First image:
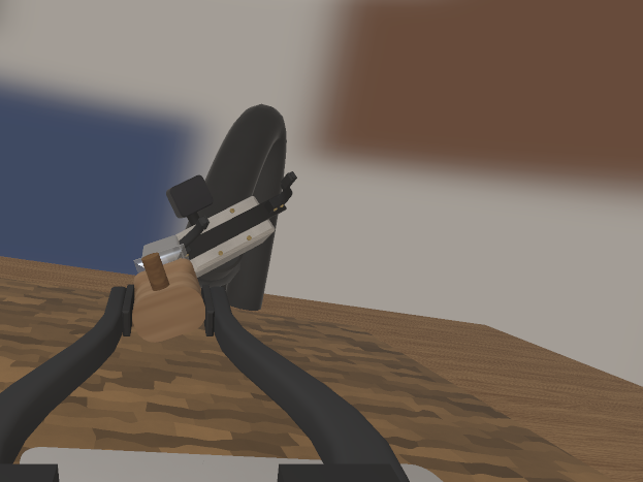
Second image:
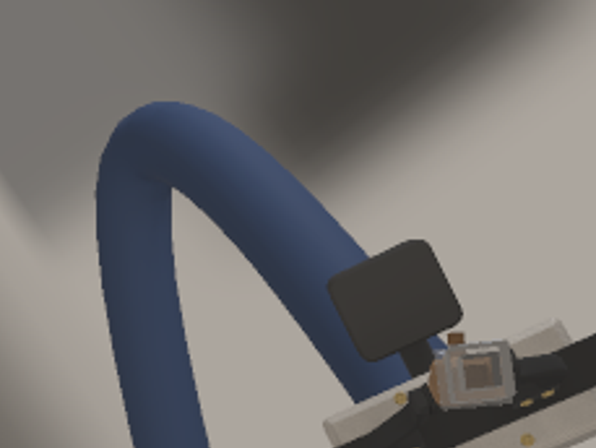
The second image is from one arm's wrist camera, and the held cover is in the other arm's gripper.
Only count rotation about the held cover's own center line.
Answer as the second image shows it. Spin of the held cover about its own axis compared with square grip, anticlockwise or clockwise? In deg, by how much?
clockwise, 19°
